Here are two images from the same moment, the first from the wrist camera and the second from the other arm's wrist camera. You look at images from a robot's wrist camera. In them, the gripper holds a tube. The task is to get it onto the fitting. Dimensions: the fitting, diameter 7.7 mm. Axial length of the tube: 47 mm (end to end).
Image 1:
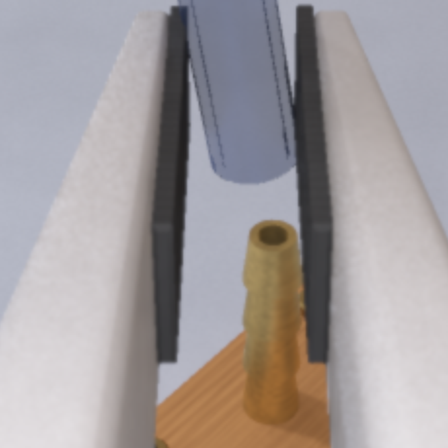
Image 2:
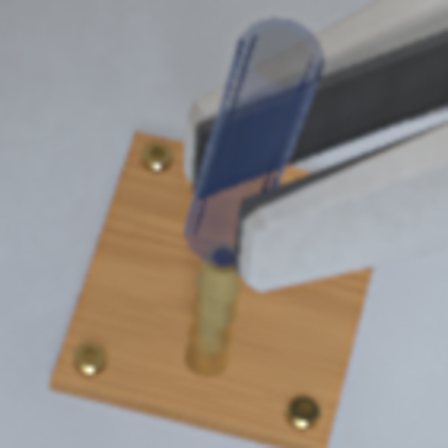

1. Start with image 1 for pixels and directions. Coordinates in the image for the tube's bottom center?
(255, 157)
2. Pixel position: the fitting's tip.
(273, 235)
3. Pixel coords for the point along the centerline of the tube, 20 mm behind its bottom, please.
(230, 19)
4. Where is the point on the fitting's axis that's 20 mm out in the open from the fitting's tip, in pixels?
(275, 103)
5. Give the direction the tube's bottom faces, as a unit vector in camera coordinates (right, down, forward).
[0.16, 0.82, 0.56]
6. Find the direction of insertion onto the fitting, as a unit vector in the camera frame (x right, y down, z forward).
[0.01, 0.83, 0.56]
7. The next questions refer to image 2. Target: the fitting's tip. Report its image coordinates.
(223, 257)
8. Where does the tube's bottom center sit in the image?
(221, 234)
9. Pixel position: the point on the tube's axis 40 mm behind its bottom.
(269, 86)
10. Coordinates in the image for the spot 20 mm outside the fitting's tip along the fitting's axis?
(236, 177)
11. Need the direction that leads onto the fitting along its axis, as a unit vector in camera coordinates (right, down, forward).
[0.01, 0.45, 0.89]
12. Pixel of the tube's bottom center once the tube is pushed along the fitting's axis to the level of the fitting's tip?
(214, 273)
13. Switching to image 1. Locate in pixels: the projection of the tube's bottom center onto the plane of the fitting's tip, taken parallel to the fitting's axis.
(255, 222)
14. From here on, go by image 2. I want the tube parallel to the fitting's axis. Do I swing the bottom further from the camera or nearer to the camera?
Nearer
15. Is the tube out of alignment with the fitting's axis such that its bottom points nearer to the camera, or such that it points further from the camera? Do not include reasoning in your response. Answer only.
Further
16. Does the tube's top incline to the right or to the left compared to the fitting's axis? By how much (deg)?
Right, 5 degrees
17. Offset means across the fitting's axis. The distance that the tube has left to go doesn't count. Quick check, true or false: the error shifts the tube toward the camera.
True
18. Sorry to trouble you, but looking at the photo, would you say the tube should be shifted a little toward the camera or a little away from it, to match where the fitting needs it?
away
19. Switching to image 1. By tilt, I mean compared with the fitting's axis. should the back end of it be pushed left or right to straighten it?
right
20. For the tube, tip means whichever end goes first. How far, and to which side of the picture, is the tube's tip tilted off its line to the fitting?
8° to the right
